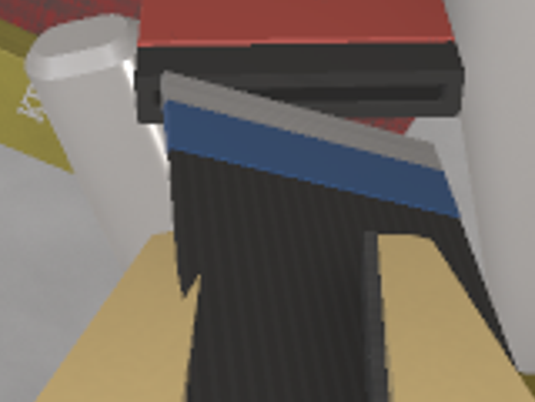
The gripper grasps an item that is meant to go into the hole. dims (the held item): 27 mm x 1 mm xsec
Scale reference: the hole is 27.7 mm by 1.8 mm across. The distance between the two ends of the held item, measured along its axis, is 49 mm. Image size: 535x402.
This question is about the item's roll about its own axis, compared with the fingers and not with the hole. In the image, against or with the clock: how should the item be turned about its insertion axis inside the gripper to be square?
against the clock
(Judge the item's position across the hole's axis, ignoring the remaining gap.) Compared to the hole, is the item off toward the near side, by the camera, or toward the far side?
Toward the near side, 2.5 mm.
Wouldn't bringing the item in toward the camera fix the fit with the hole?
No
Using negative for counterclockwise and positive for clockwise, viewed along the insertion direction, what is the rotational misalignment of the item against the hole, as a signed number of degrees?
+23°
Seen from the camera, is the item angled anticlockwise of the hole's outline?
No
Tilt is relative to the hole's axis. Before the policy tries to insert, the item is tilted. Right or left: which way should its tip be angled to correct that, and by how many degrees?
Right, 5 degrees
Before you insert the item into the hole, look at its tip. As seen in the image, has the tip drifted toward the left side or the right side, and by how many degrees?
The left side, 5 degrees
